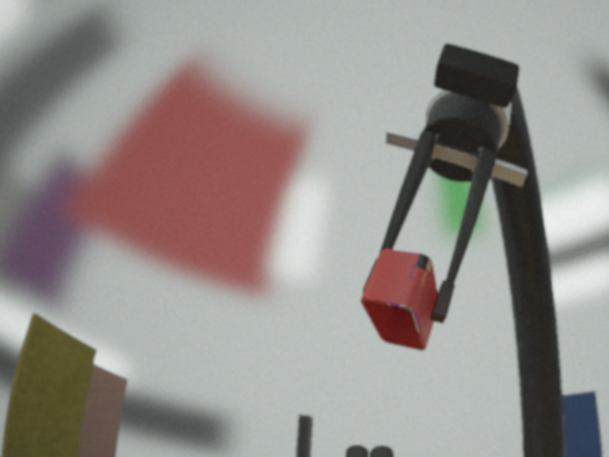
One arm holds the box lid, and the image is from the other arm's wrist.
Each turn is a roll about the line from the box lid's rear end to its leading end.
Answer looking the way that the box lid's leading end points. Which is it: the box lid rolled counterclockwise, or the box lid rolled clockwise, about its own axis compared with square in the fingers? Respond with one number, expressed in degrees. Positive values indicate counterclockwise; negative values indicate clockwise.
-17

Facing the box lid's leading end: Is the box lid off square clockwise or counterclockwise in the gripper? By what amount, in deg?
counterclockwise, 17 degrees

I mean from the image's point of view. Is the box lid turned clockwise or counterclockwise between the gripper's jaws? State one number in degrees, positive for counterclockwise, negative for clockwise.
+17

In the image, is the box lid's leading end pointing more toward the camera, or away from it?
toward

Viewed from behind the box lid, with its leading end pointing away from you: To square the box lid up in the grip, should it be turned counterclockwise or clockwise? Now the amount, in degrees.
counterclockwise, 17 degrees
